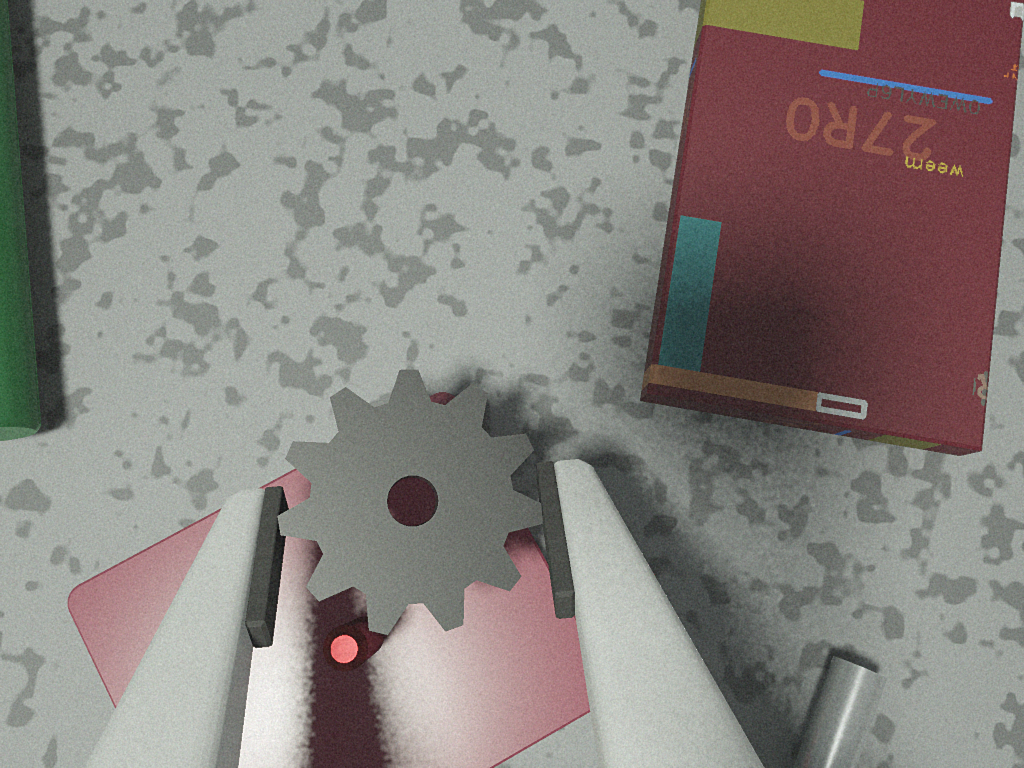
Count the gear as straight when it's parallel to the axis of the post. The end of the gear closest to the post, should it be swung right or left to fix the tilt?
It should be swung right.
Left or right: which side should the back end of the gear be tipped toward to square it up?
Left
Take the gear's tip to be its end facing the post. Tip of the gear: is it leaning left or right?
Left.
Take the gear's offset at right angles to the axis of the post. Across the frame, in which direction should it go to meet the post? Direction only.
left
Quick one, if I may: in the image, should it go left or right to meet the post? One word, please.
left
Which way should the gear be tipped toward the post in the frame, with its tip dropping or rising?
dropping
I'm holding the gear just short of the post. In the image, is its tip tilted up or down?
Up
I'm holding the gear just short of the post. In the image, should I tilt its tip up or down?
Down
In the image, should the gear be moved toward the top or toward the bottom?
Bottom
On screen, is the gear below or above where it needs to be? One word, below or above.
above
